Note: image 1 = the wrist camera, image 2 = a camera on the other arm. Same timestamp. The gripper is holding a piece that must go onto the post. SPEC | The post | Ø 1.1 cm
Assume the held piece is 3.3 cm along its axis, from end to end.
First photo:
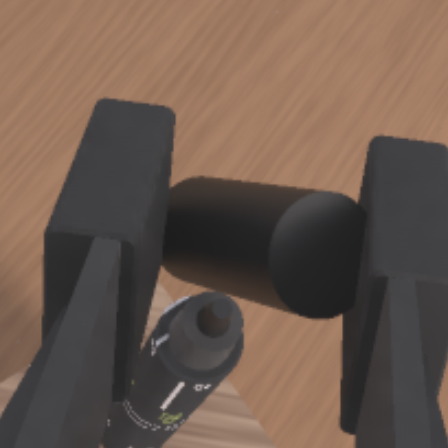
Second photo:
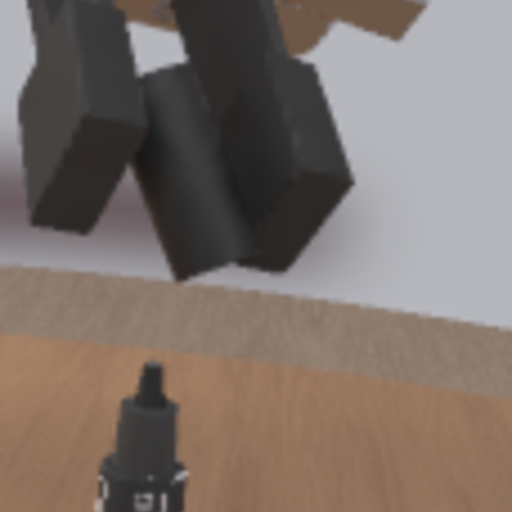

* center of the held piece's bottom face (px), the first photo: [199, 229]
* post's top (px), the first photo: [222, 308]
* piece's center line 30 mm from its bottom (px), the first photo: [312, 253]
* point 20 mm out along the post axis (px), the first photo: [250, 269]
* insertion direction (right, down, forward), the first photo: [-0.22, 0.36, 0.91]
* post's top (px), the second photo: [153, 364]
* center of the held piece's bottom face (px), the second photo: [219, 267]
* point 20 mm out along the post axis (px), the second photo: [164, 247]
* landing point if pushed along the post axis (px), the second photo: [207, 372]
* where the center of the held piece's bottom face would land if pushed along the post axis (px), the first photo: [178, 268]
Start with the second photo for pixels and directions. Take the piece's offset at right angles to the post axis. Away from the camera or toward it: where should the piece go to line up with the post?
Away from it
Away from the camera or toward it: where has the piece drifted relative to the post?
Toward it
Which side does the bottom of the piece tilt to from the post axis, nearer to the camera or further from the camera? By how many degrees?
nearer, 11°
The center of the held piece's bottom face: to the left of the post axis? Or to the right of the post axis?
right
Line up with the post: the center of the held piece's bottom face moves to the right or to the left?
left
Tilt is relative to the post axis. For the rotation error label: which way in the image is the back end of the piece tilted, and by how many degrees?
Left, 27°
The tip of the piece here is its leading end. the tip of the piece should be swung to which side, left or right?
left
